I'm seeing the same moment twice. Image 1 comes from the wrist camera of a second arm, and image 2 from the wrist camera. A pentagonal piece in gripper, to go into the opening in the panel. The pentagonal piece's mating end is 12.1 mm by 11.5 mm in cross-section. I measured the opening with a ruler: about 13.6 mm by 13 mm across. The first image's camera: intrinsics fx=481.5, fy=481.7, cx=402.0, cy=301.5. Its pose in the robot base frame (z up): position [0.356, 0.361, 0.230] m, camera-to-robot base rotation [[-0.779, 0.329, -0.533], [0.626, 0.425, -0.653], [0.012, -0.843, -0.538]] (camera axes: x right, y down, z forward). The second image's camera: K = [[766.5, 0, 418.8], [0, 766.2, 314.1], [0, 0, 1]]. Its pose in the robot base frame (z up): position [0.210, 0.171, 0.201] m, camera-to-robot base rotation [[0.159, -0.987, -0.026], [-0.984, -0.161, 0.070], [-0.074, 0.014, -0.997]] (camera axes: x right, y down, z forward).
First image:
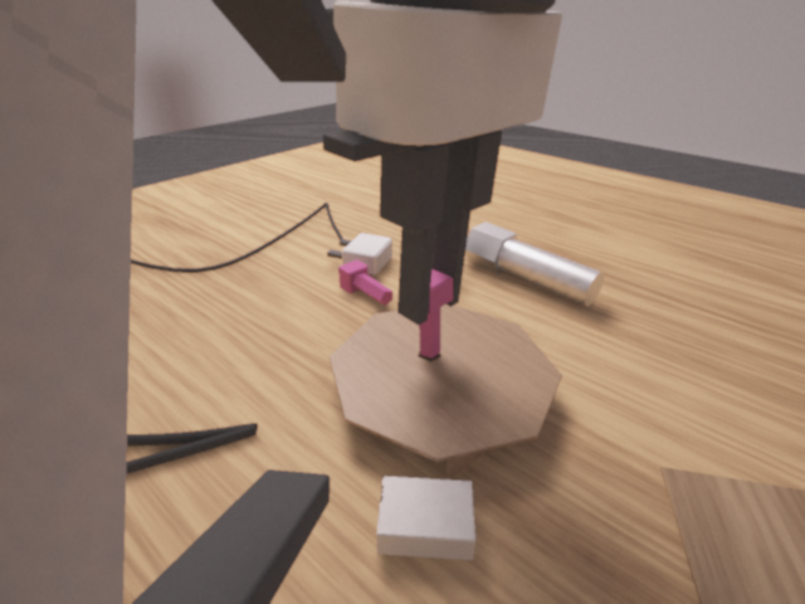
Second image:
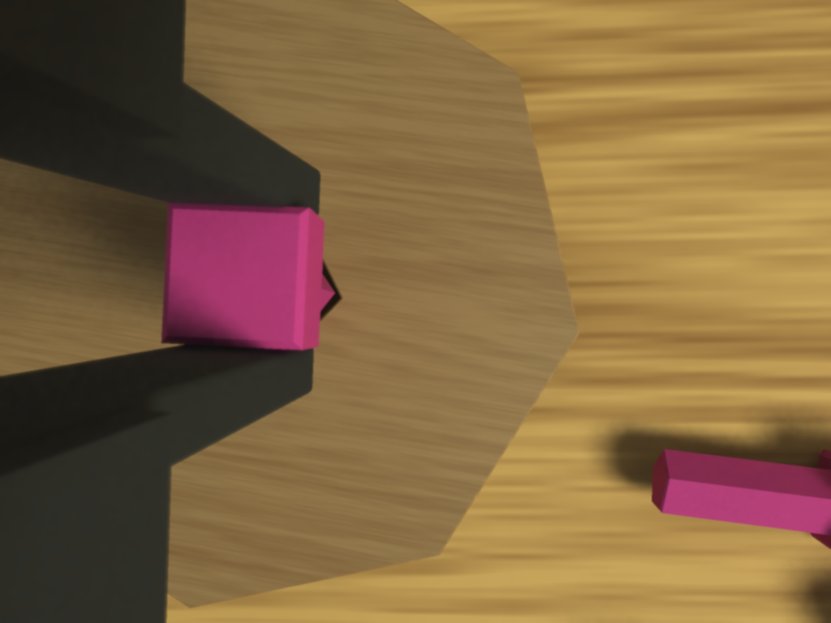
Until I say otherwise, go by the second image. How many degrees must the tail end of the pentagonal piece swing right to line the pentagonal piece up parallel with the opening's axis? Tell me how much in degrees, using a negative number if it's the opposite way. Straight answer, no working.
-2.9
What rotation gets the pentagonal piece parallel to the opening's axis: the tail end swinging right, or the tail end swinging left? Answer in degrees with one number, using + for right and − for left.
-2.9
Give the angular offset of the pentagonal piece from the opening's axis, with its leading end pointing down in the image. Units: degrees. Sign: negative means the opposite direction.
+1.5
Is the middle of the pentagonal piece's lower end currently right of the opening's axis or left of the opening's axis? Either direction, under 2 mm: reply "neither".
neither
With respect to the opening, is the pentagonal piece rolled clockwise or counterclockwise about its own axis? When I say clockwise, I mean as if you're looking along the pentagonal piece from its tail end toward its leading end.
counterclockwise
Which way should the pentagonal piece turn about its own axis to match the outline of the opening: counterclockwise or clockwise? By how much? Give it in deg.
clockwise, 6.6°
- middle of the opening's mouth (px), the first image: [429, 353]
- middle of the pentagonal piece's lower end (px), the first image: [429, 351]
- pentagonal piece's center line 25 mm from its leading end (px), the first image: [429, 314]
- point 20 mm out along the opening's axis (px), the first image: [431, 324]
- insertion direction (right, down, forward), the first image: [-0.01, 0.84, 0.54]
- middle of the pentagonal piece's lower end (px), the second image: [301, 291]
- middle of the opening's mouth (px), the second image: [303, 291]
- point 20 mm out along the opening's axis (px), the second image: [275, 289]
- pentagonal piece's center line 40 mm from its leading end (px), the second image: [248, 278]
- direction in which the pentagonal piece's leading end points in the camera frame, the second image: [0.02, 0.01, 1.00]
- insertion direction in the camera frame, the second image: [0.07, -0.01, 1.00]
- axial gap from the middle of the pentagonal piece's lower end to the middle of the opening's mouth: 2 mm
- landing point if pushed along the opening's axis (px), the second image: [303, 291]
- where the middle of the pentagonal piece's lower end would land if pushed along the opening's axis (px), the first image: [429, 353]
